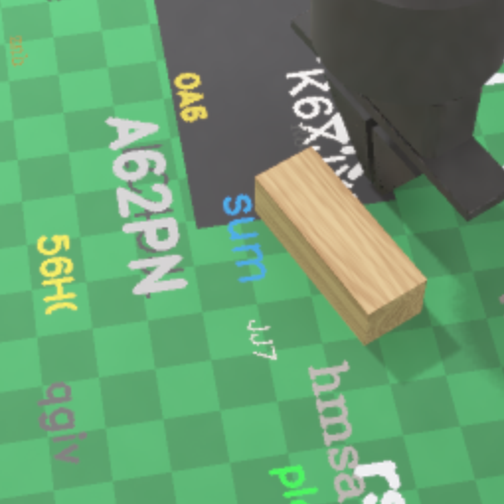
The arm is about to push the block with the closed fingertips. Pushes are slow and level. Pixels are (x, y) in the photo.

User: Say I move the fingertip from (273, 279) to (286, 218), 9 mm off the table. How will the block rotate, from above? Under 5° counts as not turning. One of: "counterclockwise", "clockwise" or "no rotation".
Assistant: clockwise
